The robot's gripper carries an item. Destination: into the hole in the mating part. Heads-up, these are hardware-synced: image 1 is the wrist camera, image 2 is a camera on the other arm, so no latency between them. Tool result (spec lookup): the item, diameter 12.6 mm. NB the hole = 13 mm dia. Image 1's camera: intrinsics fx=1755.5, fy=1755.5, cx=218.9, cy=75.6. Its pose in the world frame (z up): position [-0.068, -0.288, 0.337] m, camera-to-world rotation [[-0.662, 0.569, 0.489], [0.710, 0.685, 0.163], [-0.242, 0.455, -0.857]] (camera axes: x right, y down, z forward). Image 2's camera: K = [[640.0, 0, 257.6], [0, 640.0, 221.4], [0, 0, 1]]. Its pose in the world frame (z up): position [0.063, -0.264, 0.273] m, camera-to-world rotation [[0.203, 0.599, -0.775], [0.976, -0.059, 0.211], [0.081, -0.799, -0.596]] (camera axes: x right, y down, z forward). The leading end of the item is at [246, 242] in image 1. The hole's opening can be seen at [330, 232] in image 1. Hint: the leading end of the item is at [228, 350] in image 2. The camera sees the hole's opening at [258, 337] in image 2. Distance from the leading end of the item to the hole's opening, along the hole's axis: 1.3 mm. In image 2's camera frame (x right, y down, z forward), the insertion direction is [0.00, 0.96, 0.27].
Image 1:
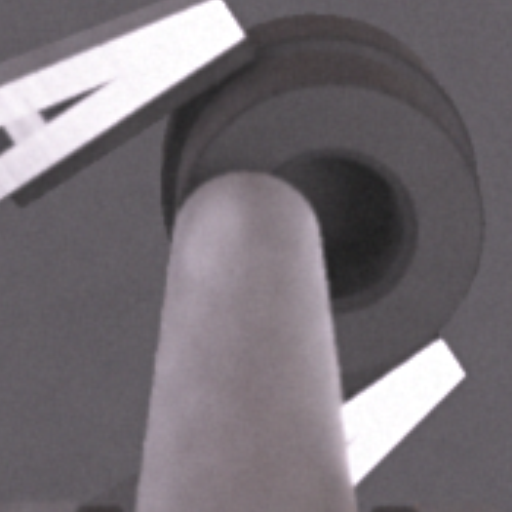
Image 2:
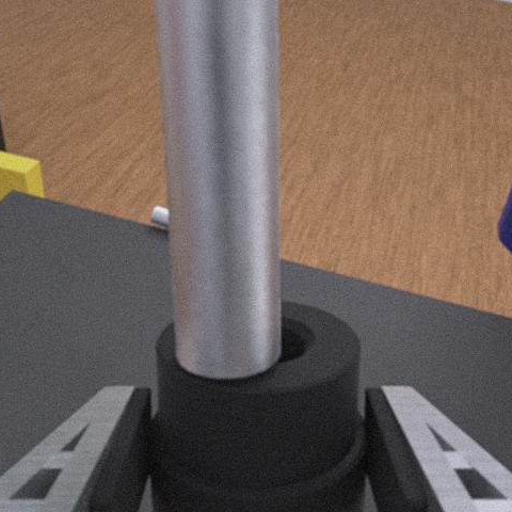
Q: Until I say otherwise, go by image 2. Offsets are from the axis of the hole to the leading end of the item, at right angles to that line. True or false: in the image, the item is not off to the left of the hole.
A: False
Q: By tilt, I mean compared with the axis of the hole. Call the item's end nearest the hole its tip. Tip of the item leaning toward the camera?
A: No
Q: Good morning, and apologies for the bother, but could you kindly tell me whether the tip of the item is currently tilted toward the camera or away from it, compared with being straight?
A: Away
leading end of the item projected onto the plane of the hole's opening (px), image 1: [245, 237]
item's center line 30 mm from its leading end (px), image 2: [220, 100]
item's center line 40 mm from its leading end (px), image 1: [246, 436]
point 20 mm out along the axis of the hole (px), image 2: [258, 188]
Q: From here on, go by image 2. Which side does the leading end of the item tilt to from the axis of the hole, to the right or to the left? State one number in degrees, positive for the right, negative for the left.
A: 1
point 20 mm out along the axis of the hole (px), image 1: [352, 312]
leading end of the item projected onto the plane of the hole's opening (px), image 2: [228, 360]
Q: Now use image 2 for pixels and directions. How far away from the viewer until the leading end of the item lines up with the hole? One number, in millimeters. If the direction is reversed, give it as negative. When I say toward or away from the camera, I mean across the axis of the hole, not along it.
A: 6.4
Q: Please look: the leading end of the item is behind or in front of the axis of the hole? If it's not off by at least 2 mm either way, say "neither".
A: in front
